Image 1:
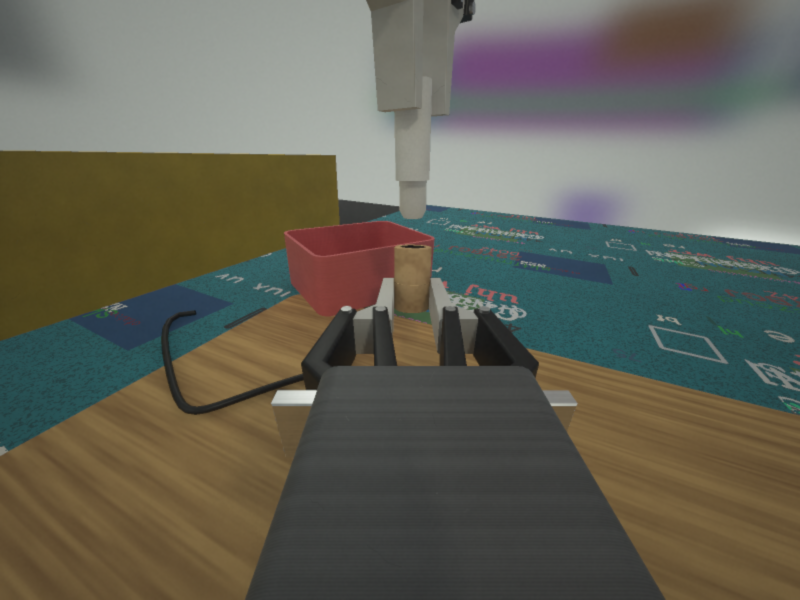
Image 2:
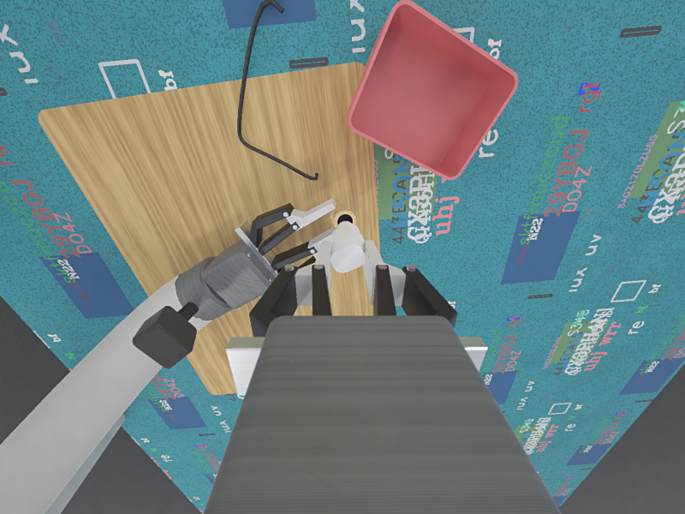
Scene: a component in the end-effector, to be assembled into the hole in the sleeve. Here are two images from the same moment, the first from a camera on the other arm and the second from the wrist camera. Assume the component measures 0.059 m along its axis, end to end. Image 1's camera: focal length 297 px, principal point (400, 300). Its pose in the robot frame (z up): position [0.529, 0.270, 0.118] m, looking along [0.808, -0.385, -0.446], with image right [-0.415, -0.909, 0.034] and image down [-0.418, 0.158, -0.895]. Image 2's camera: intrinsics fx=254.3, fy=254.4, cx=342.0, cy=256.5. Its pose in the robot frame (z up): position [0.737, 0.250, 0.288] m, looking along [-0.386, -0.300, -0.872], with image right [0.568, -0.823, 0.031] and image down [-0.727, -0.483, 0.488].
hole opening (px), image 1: (413, 246)
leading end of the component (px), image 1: (412, 217)
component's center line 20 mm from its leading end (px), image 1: (412, 176)
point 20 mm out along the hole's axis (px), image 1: (414, 209)
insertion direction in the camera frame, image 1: [-0.02, 0.96, 0.29]
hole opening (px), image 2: (345, 221)
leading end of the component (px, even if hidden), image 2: (345, 227)
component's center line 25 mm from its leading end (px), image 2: (346, 238)
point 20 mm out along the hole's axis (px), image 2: (349, 228)
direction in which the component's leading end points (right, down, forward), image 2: [-0.02, -0.45, 0.90]
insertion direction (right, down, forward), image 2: [-0.17, -0.39, 0.90]
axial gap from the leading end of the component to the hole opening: 15.9 mm
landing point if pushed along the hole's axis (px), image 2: (342, 222)
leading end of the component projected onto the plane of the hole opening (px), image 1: (411, 247)
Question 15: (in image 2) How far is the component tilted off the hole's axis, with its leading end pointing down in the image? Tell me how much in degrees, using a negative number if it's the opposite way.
-2.9
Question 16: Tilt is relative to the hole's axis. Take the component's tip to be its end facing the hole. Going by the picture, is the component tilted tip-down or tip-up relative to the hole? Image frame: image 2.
tip-up
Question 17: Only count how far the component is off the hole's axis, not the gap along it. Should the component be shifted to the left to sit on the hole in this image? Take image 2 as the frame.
No
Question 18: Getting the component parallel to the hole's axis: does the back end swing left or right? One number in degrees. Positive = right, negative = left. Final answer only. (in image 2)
8.6
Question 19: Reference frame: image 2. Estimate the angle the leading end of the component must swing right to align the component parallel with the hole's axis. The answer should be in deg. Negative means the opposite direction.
-8.6
